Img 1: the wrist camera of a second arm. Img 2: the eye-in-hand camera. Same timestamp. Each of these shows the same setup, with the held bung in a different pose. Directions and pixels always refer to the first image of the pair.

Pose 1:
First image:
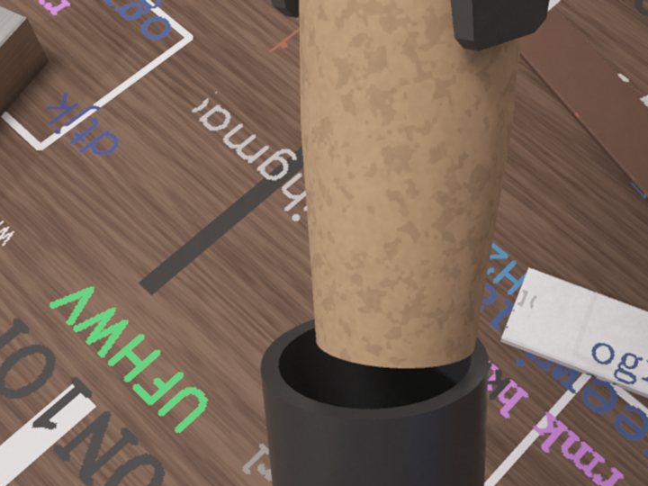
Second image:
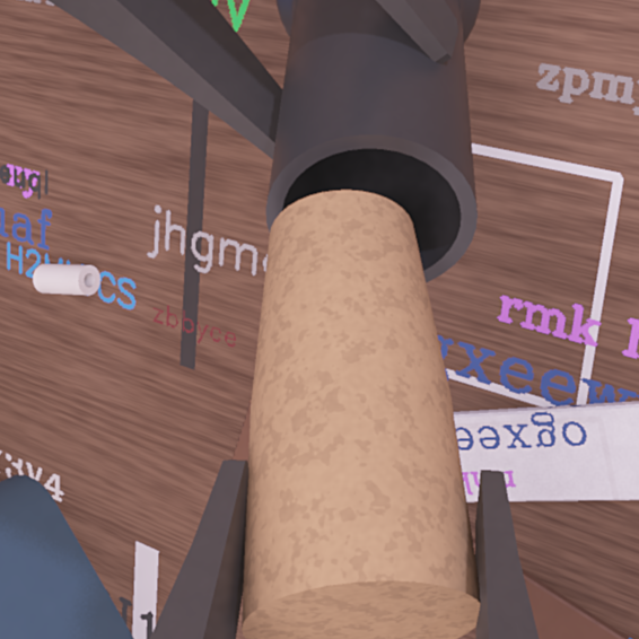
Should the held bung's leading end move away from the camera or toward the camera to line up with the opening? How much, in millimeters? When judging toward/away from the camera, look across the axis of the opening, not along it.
Away, 2 mm

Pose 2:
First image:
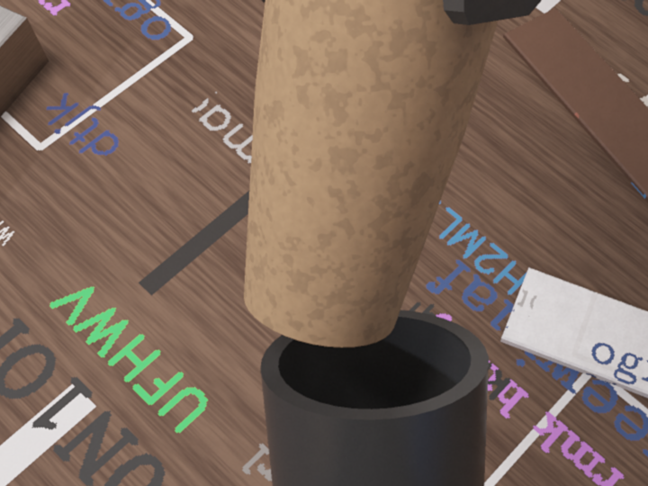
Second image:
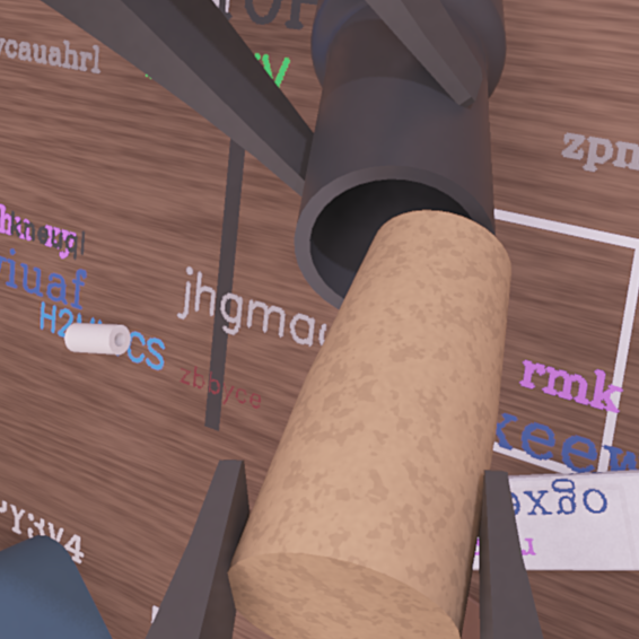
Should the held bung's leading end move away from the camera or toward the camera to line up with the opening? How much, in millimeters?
Toward, 3 mm

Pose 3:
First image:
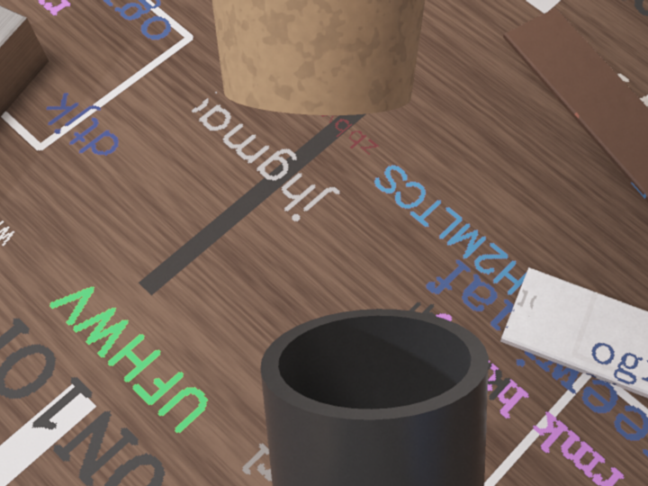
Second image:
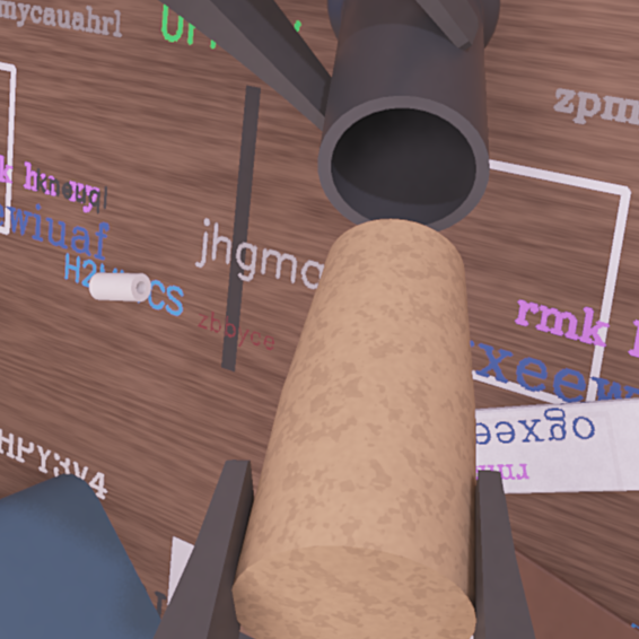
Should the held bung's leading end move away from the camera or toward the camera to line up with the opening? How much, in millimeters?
Away, 4 mm

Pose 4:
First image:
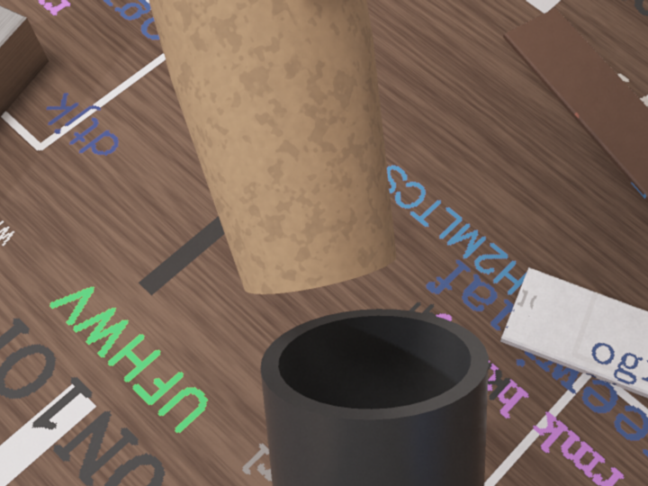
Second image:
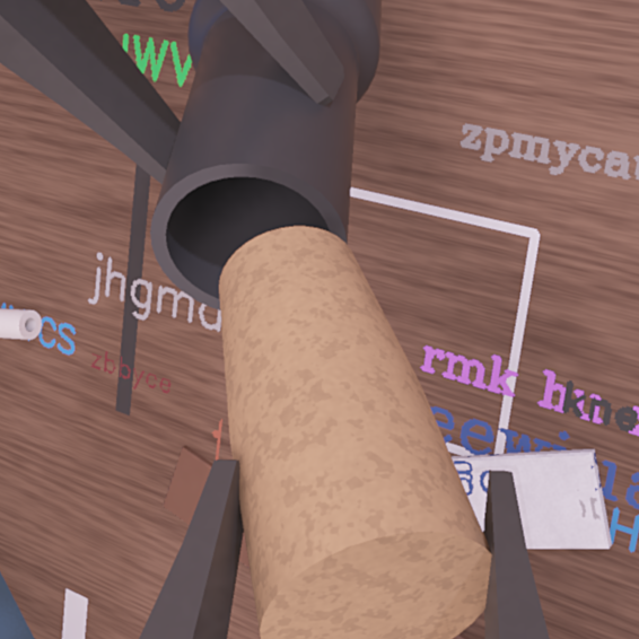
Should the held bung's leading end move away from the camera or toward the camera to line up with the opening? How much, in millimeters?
Toward, 3 mm

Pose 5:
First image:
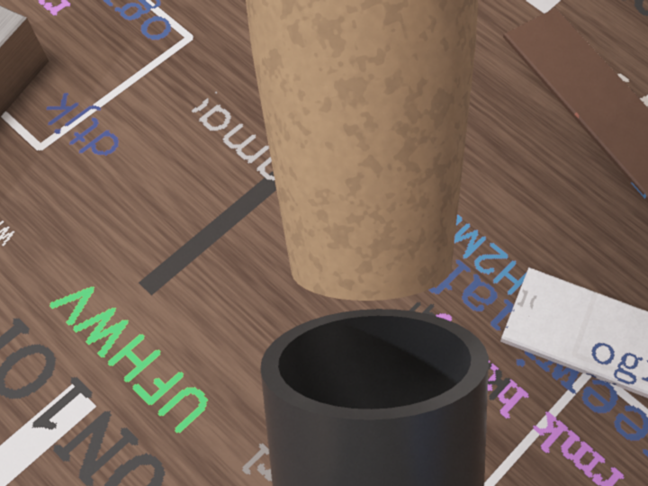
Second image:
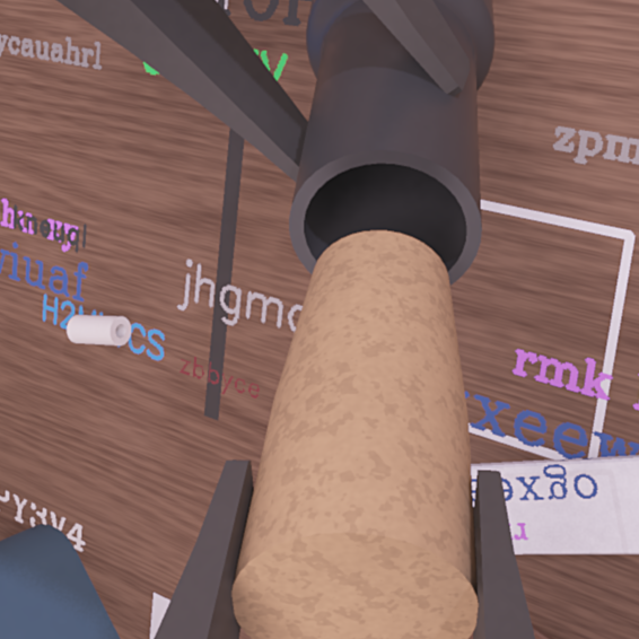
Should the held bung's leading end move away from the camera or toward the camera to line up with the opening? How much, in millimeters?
0 mm
